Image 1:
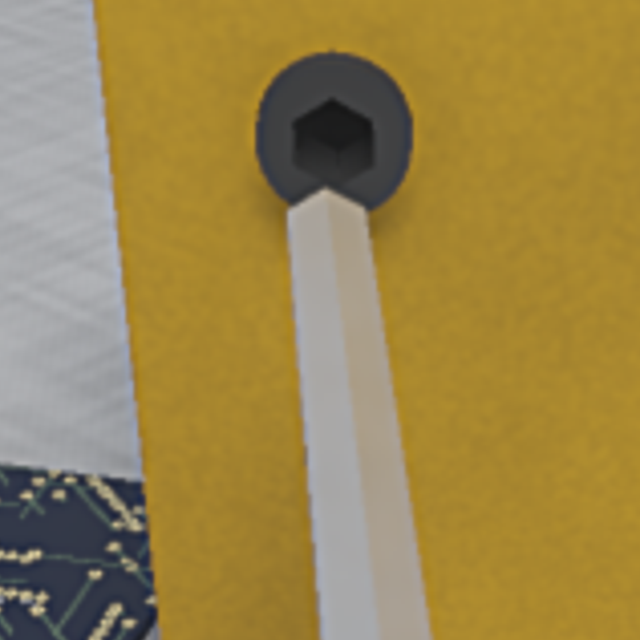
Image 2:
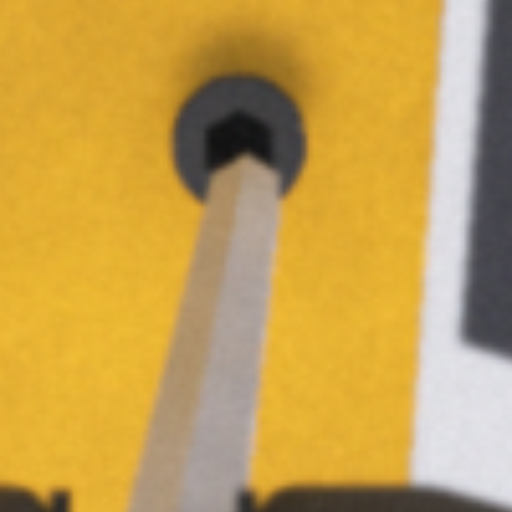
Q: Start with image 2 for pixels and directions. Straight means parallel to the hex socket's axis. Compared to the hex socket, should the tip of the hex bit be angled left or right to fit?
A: Left.
